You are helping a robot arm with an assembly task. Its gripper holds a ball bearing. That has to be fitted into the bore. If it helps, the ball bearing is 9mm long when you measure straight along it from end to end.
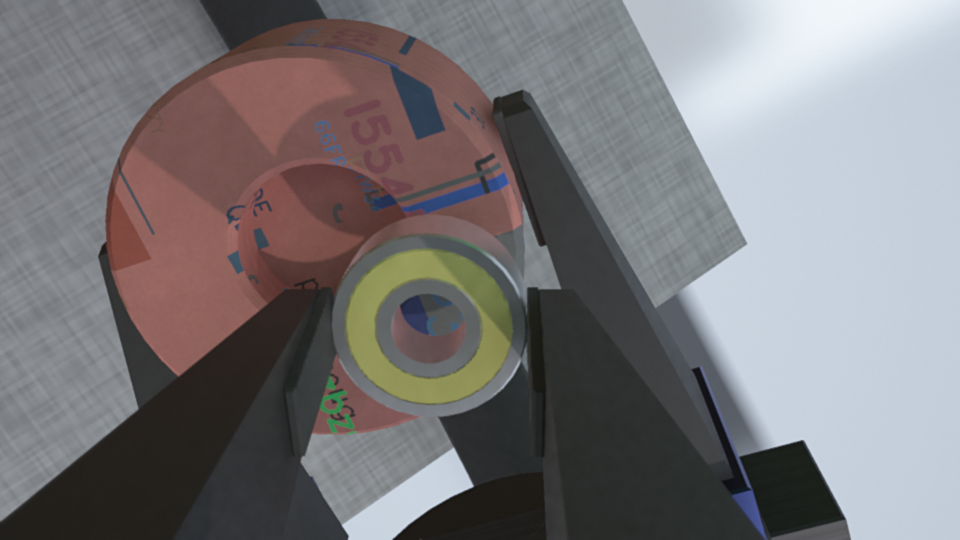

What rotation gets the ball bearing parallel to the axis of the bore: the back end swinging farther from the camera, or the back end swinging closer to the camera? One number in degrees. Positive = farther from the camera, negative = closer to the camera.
5
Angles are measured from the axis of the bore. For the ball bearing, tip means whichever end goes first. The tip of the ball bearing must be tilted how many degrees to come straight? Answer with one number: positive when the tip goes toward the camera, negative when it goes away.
+5°
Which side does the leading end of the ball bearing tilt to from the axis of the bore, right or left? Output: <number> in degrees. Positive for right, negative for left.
2
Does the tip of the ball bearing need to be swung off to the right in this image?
No.
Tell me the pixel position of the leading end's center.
(434, 303)
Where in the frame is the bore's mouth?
(324, 252)
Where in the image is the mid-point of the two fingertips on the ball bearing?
(430, 317)
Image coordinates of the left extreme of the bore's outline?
(237, 224)
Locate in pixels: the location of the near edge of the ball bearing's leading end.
(464, 220)
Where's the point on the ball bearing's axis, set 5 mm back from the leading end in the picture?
(431, 317)
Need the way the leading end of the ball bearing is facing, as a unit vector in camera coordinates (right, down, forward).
[0.04, -0.31, 0.95]
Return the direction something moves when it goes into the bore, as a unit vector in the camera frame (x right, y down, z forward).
[0.03, -0.39, 0.92]
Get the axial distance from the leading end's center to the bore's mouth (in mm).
7
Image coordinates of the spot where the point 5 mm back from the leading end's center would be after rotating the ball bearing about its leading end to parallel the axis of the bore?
(431, 320)
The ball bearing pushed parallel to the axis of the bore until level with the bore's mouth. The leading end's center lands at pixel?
(438, 282)
